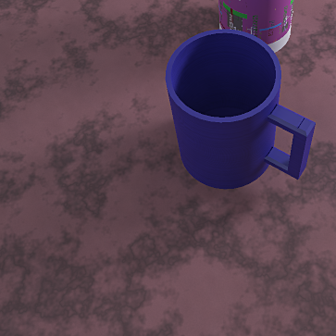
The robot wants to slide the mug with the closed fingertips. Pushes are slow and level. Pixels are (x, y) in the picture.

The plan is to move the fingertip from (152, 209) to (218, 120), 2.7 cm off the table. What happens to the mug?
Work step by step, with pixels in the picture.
In the picture, it goes mostly up.
The center of mass is at (232, 121). Projected to the push's height, it's at (233, 131).
The push's line passes left of the center of mass.
Pushing up, left of the center of mass, turns it clockwise.
Answer: It slides, and turns clockwise by about 55° (seen from above).
